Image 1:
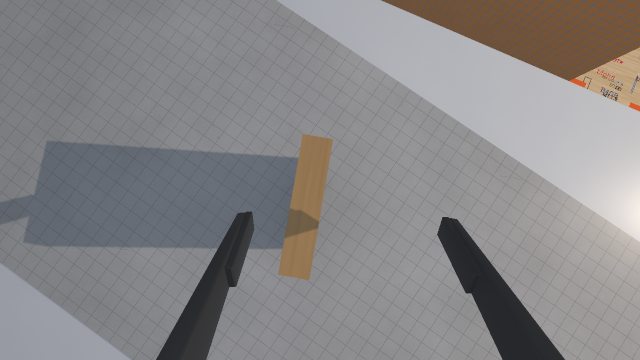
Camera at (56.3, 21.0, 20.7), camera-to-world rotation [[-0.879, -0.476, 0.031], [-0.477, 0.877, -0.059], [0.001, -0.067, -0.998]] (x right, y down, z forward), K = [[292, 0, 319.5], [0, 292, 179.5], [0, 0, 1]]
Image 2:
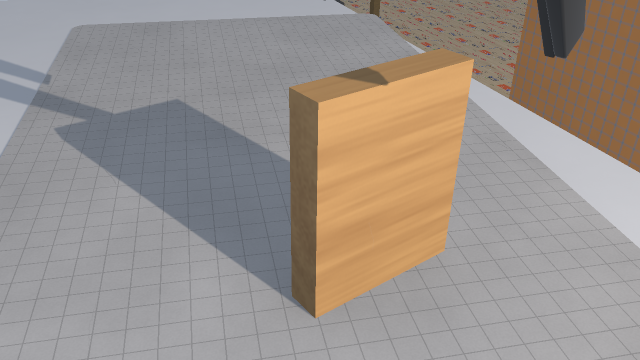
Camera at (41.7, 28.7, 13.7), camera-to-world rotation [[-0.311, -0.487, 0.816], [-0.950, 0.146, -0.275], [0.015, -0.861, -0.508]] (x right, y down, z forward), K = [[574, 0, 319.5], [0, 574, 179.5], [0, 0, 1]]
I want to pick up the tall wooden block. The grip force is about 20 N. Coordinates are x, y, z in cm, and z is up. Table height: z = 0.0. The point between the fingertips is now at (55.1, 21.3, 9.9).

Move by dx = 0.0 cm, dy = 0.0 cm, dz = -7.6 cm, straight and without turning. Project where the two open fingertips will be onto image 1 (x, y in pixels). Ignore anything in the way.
(281, 211) and (389, 214)

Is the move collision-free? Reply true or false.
true
